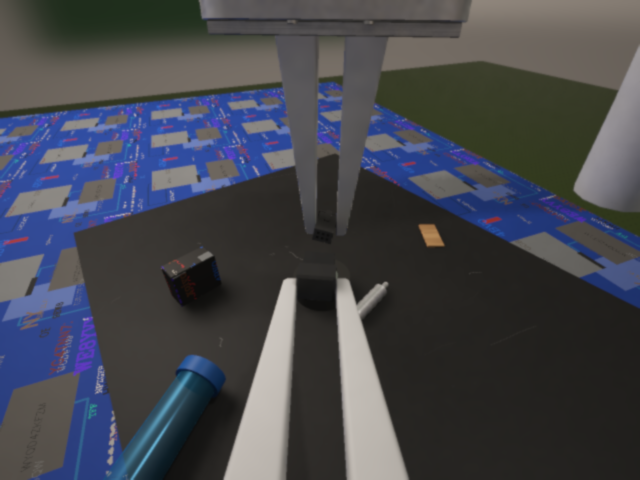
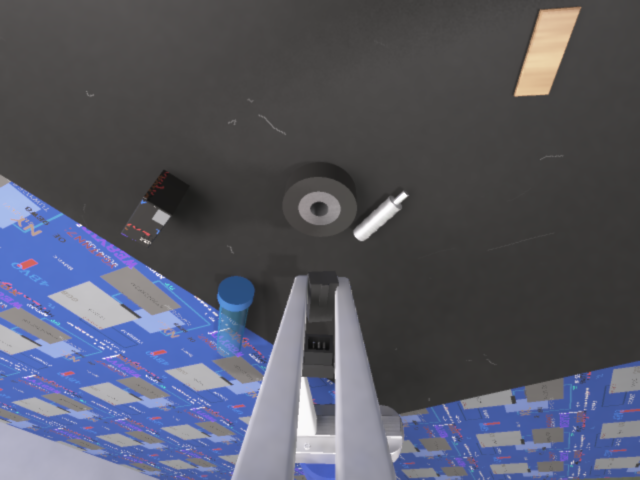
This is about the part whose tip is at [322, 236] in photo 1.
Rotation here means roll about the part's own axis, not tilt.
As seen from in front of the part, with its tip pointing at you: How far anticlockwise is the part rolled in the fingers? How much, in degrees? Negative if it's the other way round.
-11
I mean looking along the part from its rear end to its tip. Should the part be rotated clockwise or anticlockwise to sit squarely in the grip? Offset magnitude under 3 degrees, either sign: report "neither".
clockwise
